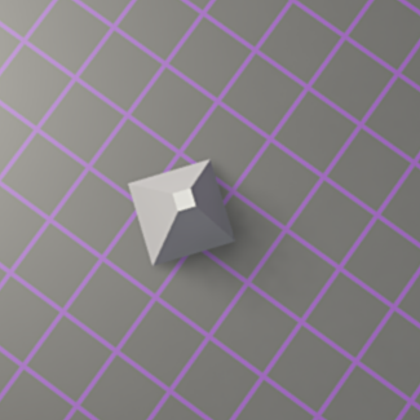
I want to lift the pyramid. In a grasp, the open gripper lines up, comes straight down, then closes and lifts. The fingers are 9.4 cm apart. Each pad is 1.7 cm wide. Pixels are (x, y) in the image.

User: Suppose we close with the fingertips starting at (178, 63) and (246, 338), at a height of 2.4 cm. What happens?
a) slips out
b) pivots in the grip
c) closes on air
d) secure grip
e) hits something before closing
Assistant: d
